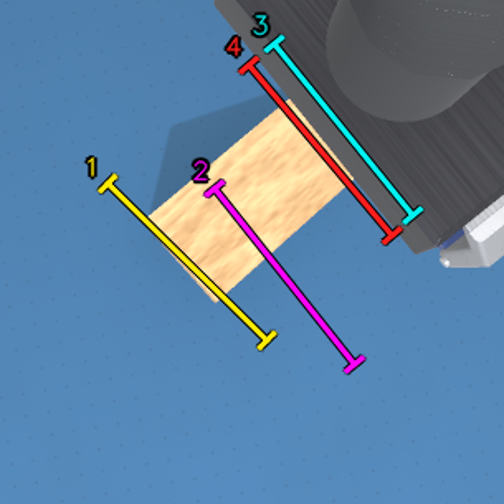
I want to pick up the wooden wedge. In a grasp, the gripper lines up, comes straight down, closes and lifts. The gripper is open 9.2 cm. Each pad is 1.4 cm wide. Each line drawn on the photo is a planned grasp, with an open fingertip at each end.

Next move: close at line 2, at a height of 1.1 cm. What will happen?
A finger hits the wooden wedge on the way in.
